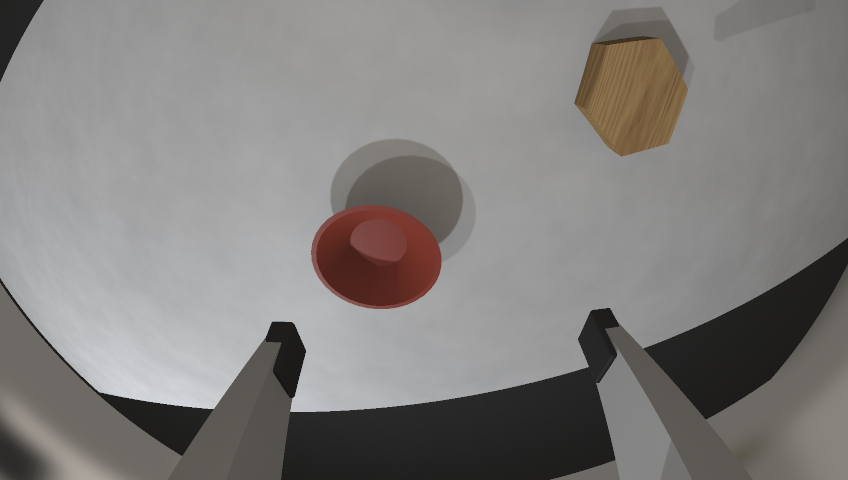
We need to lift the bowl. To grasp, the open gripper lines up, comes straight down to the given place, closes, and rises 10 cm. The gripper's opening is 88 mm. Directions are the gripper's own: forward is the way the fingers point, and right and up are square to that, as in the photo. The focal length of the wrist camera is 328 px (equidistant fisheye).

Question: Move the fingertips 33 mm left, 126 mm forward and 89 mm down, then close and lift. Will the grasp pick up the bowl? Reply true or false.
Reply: false
